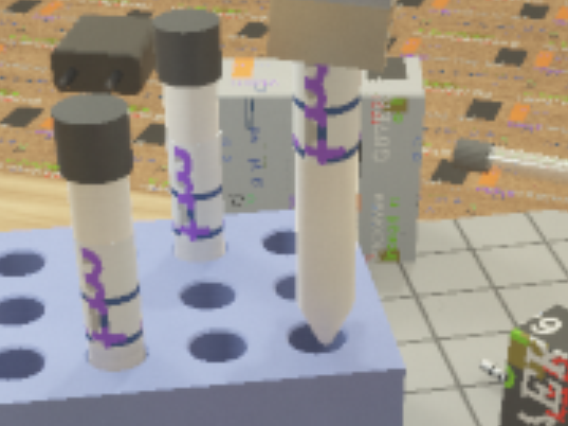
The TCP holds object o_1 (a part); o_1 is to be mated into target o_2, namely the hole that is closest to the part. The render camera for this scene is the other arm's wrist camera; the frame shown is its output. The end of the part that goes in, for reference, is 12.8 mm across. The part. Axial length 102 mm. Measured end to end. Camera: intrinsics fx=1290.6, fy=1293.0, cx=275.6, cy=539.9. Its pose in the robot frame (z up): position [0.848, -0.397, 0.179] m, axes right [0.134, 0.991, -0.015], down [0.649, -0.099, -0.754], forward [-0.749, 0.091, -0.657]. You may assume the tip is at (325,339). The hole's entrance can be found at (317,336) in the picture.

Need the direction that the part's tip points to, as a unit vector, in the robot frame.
[-0.17, 0.03, -0.99]

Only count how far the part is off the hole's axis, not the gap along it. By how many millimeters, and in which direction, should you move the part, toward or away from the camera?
2.1 mm away from the camera

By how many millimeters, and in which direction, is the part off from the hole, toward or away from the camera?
2.1 mm toward the camera

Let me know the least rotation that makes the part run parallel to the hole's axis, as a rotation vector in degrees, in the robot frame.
[-2, -10, 0]

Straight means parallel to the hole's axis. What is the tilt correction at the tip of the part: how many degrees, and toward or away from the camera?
10° toward the camera

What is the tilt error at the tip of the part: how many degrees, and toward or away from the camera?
10° away from the camera

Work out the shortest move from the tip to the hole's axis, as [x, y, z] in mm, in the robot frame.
[-2.4, -1.6, 0.0]

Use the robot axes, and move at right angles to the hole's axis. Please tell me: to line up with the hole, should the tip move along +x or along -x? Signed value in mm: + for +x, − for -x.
-2.4

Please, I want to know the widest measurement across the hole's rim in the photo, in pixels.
58 px

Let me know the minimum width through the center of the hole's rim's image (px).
31 px

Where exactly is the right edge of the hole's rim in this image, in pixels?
(346,336)

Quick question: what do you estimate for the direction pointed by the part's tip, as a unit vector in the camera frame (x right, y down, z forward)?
[0.03, 0.63, 0.78]

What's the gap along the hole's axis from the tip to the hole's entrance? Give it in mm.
0.4 mm

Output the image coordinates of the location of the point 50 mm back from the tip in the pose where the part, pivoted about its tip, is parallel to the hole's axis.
(328,127)

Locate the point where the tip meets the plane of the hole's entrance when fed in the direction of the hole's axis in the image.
(325,341)
